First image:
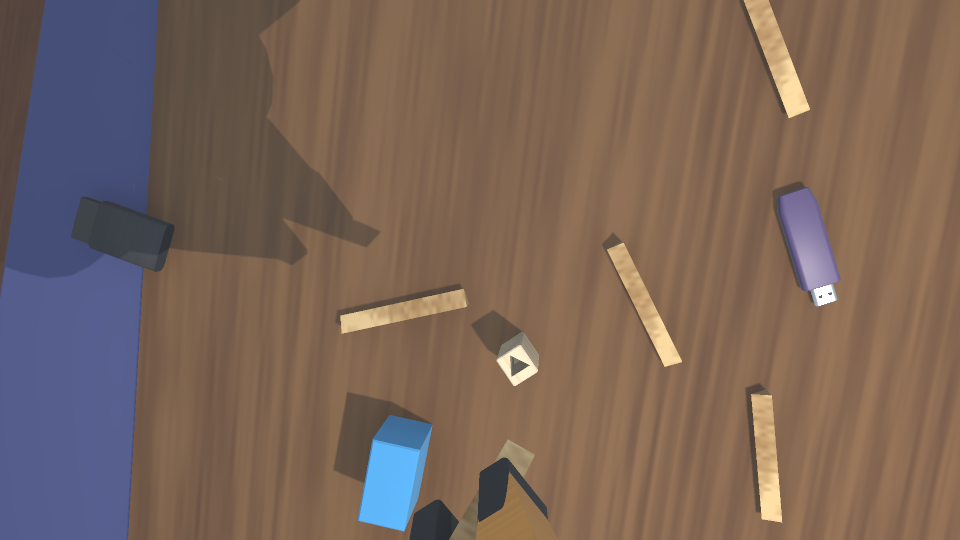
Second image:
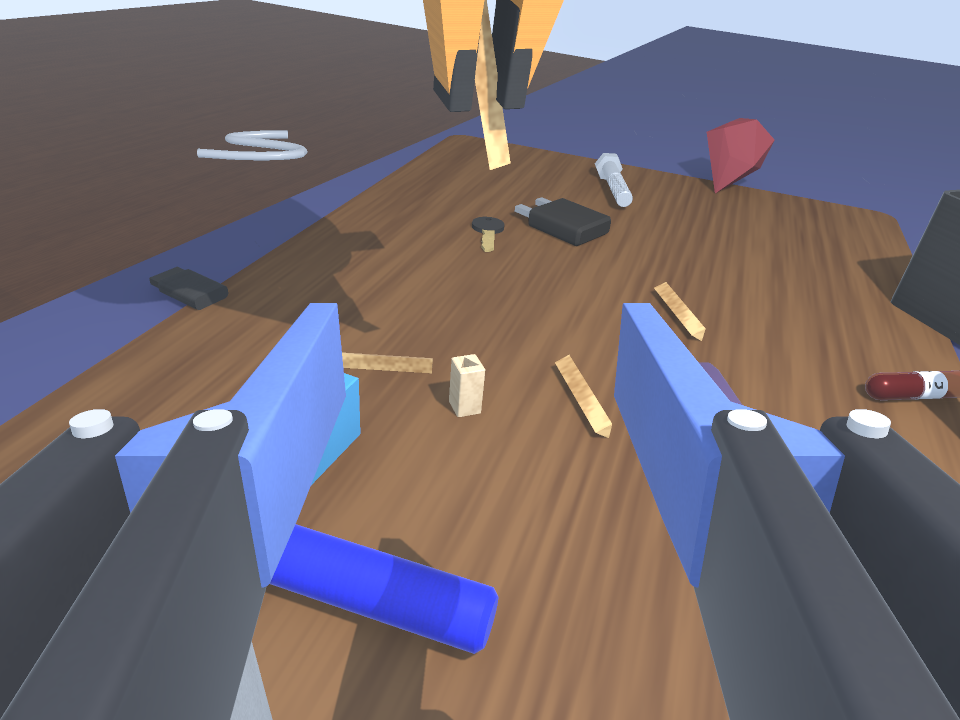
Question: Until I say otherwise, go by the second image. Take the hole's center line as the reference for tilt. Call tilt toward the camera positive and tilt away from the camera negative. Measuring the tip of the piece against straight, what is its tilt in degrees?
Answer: -6°

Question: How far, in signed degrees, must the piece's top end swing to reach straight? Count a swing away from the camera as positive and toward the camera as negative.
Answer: +6°

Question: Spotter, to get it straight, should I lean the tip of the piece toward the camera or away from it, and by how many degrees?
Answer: Toward the camera, 6°

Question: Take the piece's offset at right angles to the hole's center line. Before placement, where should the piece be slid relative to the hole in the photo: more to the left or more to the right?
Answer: It should be slid more to the left.

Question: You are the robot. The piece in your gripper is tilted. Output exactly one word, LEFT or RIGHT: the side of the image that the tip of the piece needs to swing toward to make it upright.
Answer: LEFT

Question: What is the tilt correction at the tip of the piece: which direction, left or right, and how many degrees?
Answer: Left, 14°

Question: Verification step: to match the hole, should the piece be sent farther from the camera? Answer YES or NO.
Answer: YES

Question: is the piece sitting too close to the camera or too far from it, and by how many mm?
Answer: too close to the camera, 1.1 mm
